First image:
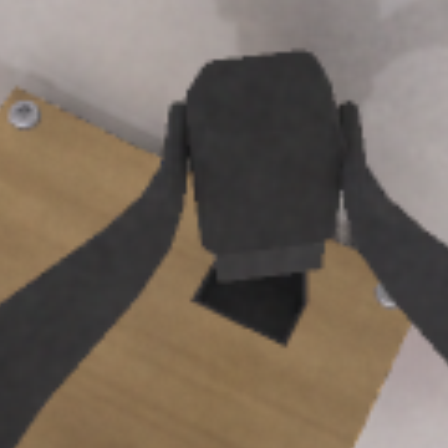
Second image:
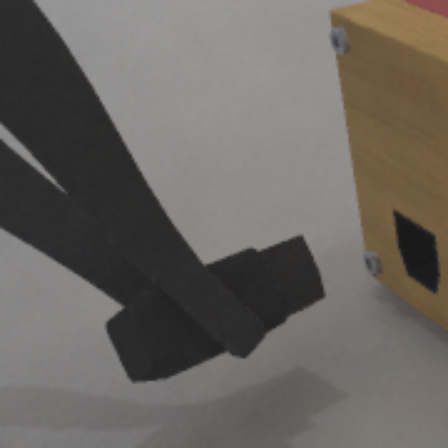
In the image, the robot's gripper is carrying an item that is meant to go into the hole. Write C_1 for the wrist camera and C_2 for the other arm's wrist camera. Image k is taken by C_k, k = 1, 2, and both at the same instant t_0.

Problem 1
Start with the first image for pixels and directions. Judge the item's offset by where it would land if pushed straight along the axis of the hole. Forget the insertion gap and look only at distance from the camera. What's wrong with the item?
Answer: Too close to the camera.

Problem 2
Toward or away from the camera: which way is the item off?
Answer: Toward the camera

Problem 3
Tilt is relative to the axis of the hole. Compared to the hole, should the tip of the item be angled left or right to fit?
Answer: Left.

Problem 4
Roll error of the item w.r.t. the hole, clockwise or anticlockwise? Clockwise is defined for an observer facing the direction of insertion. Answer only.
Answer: Anticlockwise

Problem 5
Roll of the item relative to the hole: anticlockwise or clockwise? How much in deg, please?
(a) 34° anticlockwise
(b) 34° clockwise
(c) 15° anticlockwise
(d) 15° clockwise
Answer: a
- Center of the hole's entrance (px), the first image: (256, 288)
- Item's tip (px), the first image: (263, 240)
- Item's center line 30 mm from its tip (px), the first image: (263, 125)
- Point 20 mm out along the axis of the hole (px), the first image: (271, 235)
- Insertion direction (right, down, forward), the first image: [-0.12, 0.66, 0.75]
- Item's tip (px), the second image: (301, 273)
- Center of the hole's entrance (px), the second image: (417, 253)
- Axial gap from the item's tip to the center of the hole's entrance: 26 mm
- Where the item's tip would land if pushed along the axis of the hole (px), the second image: (415, 233)
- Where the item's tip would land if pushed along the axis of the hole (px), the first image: (245, 310)
